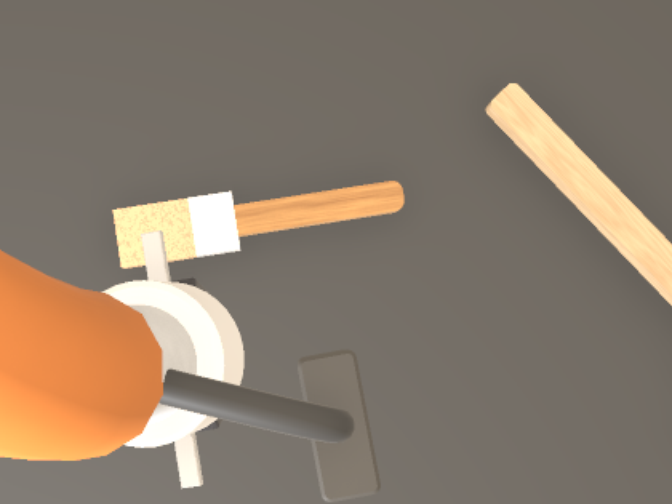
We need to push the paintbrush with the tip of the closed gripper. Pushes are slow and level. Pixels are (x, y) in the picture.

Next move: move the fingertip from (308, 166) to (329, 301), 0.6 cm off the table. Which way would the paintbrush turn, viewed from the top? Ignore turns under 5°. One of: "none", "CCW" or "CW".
CW
